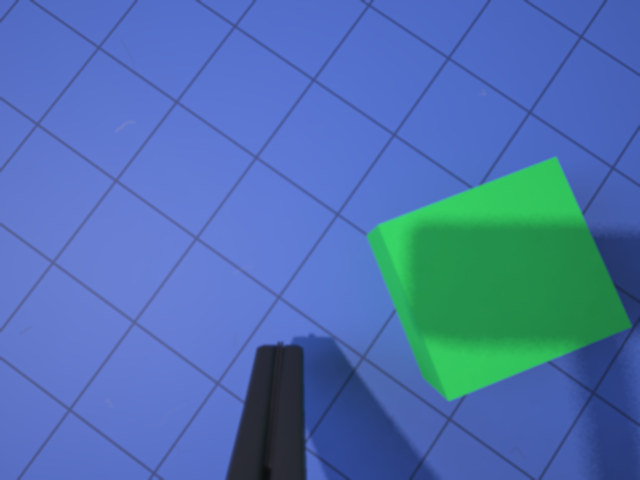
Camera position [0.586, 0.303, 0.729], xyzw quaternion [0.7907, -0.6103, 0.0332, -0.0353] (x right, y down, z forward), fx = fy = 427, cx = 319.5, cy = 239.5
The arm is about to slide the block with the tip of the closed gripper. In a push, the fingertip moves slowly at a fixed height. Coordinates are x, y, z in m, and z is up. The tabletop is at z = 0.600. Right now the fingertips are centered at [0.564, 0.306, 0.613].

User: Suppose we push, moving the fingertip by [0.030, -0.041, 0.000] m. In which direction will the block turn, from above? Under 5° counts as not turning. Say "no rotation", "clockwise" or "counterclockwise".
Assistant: no rotation
